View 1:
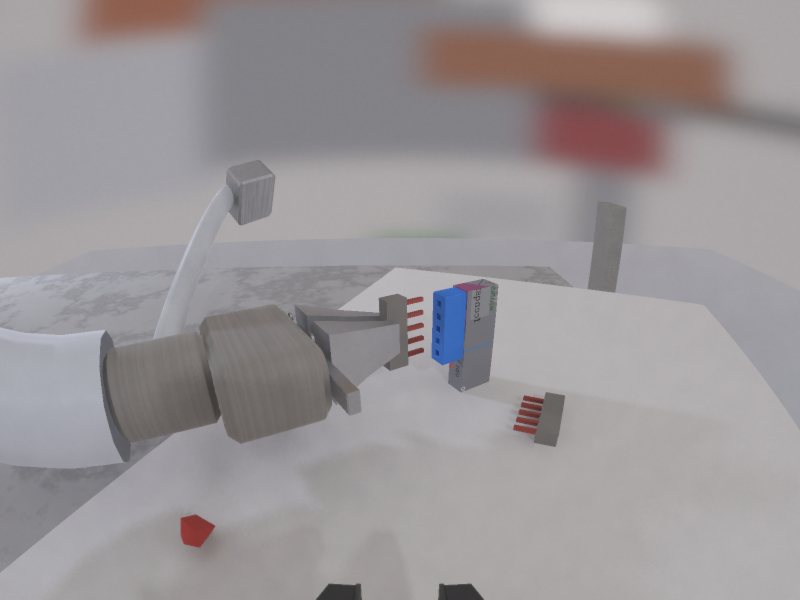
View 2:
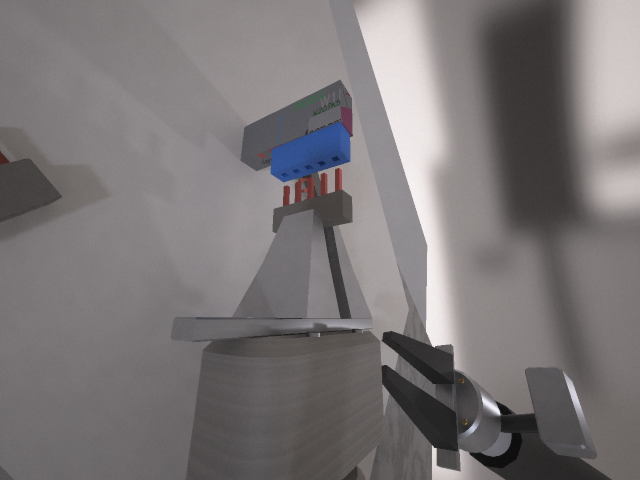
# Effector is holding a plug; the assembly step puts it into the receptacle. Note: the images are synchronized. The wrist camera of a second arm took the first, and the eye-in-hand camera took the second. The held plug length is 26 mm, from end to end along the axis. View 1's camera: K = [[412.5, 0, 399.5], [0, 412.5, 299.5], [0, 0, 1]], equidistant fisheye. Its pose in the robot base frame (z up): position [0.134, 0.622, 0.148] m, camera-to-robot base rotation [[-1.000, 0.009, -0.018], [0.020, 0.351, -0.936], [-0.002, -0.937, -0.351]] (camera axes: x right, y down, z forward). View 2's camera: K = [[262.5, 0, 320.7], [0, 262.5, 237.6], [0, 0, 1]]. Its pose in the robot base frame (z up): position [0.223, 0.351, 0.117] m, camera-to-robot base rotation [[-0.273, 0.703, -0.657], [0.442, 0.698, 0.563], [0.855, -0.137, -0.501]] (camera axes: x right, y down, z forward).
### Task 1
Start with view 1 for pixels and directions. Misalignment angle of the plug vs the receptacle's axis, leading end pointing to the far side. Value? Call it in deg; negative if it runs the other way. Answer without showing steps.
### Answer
+1.0

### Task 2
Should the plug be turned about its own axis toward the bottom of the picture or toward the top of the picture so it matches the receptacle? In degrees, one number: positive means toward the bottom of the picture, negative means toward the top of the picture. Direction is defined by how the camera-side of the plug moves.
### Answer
+2.6

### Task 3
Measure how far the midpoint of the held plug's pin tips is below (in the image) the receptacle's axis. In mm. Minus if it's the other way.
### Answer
-4.8

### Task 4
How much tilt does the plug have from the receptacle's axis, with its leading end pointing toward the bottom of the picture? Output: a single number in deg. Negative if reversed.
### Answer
-0.6
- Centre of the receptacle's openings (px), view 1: (437, 329)
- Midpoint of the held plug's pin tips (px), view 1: (422, 324)
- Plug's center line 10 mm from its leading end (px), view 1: (408, 328)
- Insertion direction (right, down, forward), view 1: [0.86, -0.18, 0.49]
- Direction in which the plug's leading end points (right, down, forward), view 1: [0.84, -0.19, 0.50]
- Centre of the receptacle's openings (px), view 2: (308, 168)
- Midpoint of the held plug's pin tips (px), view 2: (310, 178)
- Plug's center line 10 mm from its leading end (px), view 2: (310, 196)
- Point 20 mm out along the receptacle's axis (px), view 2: (307, 202)
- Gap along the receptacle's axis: 8.9 mm
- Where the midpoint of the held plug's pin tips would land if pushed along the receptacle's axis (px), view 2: (311, 163)
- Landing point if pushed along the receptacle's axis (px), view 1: (434, 321)

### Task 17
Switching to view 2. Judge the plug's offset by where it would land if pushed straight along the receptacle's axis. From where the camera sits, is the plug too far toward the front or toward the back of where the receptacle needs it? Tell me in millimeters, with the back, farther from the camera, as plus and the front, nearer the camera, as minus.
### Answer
-4.7 mm

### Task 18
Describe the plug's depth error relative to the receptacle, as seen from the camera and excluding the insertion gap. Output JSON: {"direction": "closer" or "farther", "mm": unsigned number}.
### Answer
{"direction": "closer", "mm": 4.7}
